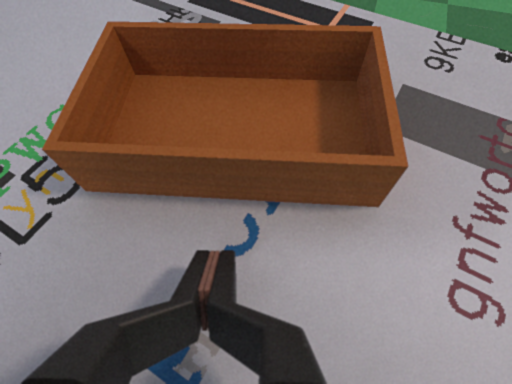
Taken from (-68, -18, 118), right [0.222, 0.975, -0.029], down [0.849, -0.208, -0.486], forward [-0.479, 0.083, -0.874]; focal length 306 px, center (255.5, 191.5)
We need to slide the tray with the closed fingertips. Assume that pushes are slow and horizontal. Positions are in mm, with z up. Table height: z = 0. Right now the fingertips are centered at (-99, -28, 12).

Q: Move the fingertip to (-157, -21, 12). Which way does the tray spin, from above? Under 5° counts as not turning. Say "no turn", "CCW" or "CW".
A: CW

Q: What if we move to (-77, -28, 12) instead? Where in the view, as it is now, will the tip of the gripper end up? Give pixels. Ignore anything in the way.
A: (227, 337)

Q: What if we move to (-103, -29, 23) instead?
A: (205, 249)
